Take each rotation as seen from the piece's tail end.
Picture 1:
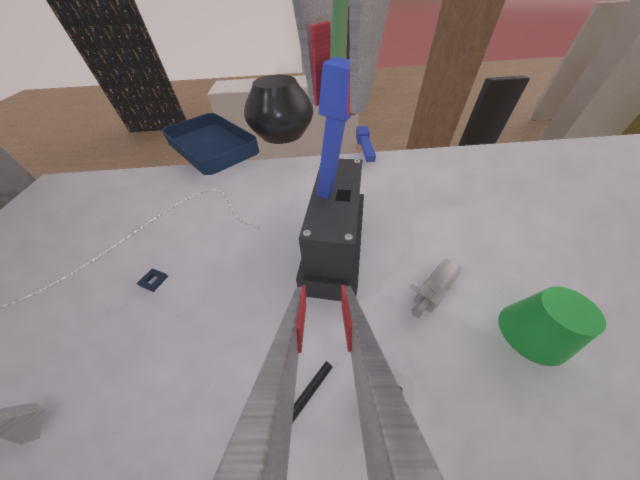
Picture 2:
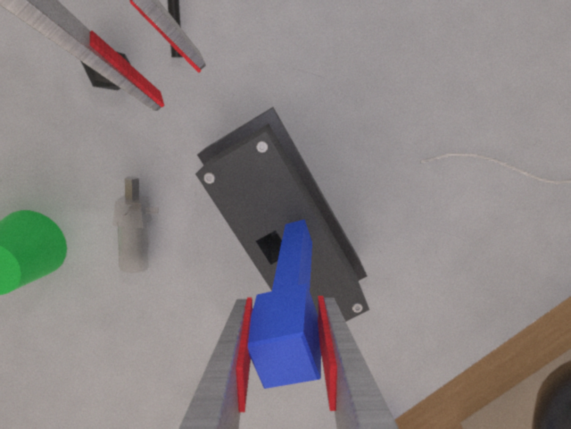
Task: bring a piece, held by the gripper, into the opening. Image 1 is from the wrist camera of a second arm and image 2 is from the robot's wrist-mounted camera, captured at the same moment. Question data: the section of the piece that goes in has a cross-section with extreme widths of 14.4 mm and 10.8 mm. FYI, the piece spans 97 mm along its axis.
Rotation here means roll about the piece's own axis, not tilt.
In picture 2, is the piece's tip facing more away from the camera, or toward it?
away
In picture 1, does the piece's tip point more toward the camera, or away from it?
away
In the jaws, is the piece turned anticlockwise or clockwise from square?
anticlockwise
